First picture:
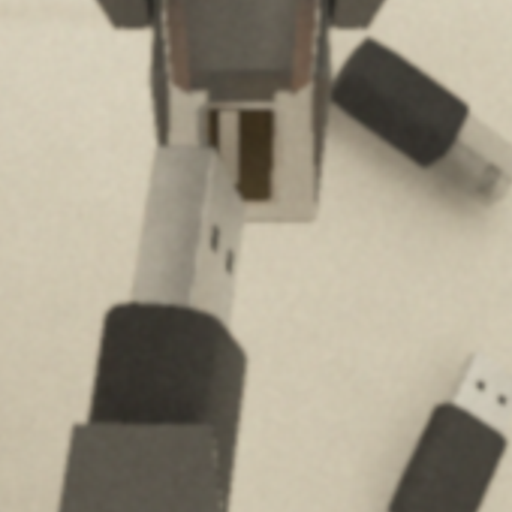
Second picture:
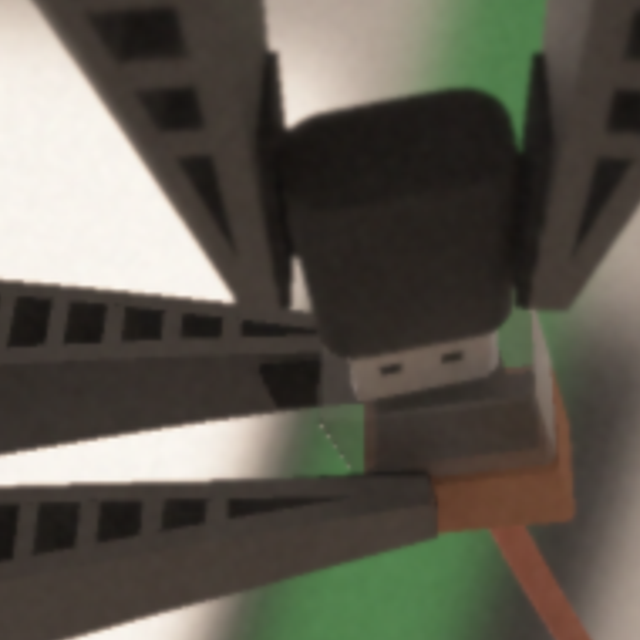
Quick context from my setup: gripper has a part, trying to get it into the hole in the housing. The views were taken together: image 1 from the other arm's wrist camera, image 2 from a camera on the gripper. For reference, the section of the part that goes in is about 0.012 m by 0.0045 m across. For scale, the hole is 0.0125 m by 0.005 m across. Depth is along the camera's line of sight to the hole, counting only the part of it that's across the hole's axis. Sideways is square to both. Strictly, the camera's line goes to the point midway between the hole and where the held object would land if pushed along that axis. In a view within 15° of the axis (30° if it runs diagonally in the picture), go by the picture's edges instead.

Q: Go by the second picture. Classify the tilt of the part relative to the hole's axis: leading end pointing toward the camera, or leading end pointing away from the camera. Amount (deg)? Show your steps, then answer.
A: If it were straight, the part would be seen about 35° from end-on
It's seen about 25° from end-on
Its tail end leans 35 - 25 = 10° toward the camera, so its leading end points away from the camera
Answer: Away, 10°
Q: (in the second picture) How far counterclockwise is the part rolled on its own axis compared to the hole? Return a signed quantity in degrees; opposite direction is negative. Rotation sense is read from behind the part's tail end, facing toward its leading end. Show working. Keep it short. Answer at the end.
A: Across its leading end, its midline runs from [353, 380] to [484, 354]
Matched to the hole, that would run from [352, 370] to [486, 365]
So it's rolled about 10° counterclockwise
Answer: +10
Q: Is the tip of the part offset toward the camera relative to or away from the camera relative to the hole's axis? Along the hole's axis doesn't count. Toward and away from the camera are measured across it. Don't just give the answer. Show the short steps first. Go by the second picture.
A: The second picture: leading end at [419, 367], hole at [423, 351]
The first picture: leading end at [203, 177], hole at [240, 157]
Let g be the gap along the axis, d the offset away from the second picture's camera, and s the offset to the right in the second picture
s ≈ -1.0 mm
In the second picture it looks -1.2 mm out along the axis: 0.58 g + 0.82 d + 0.01 s = -1.2
In the first picture it looks 1.5 mm out along the axis: 0.82 g - 0.2 d + 0.53 s = 1.5
Solving: g = 1.8 mm, d = -2.7 mm
Answer: Toward
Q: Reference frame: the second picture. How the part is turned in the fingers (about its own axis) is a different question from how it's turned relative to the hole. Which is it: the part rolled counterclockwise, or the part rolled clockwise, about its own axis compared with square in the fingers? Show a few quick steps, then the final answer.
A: Across its leading end, its midline runs from [353, 380] to [484, 354]
Square in the fingers, that would run from [352, 368] to [486, 366]
So it's rolled about 11° counterclockwise
Answer: Counterclockwise
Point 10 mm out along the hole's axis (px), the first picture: [240, 272]
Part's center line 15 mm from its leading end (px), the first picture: [175, 371]
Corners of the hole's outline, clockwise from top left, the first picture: [205, 107], [276, 107], [271, 201], [210, 201]
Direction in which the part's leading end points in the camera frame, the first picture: [0.12, -0.96, 0.26]
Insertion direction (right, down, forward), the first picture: [0.00, -0.89, 0.45]
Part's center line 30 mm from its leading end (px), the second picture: [400, 182]
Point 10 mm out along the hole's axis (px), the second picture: [394, 290]
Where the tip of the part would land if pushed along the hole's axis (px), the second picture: [424, 377]
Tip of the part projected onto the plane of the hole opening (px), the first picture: [203, 158]
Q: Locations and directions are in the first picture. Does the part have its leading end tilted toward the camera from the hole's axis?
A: Yes
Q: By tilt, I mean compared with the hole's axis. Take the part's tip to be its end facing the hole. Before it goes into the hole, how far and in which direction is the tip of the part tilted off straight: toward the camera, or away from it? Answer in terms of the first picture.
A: 12° toward the camera
